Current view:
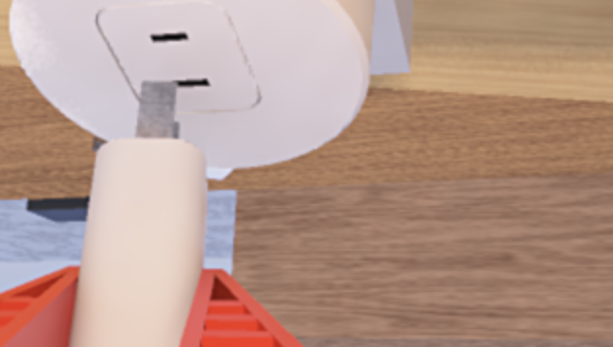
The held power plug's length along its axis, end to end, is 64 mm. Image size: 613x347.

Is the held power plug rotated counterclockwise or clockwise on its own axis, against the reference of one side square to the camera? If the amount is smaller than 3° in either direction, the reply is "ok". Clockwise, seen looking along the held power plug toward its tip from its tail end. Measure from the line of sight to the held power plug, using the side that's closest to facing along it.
counterclockwise
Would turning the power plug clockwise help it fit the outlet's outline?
No.
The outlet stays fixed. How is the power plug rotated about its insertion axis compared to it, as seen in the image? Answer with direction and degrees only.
clockwise 16 degrees
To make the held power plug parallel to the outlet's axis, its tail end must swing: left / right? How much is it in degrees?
left, 7°
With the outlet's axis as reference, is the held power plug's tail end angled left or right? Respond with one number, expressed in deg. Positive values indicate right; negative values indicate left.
7
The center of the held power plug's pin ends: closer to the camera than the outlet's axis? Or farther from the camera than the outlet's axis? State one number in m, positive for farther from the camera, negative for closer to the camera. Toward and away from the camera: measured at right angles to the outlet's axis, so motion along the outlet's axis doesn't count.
0.0104
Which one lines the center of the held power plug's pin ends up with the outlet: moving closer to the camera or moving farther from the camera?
closer
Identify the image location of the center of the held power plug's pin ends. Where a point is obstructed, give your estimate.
(161, 103)
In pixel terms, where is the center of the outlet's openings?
(180, 60)
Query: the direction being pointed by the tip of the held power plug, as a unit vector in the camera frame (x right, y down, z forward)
[0.00, -0.75, 0.66]
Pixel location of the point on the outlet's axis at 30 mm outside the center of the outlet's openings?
(143, 205)
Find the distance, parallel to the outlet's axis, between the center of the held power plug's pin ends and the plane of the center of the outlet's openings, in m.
0.0025 m
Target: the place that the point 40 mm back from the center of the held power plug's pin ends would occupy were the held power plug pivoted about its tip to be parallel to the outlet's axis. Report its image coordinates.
(108, 304)
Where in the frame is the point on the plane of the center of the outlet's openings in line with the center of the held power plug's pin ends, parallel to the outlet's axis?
(164, 92)
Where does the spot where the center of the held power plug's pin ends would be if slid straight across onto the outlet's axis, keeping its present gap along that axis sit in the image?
(177, 71)
